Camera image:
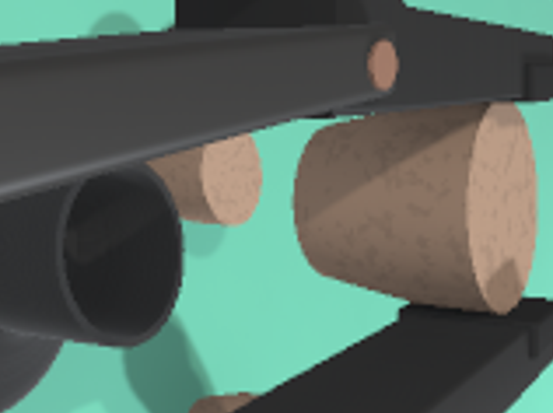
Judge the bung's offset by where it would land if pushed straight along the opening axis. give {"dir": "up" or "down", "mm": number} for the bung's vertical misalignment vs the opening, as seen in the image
{"dir": "up", "mm": 9.2}
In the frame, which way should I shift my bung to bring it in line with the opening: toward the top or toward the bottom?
bottom
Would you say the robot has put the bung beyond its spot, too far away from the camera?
Yes
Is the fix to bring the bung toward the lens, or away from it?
Toward the lens, 6.3 mm.
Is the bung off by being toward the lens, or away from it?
Away from the lens, 6.3 mm.
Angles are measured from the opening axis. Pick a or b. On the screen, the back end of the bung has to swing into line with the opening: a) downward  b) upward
b
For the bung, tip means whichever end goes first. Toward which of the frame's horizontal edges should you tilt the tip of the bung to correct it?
Toward the bottom edge
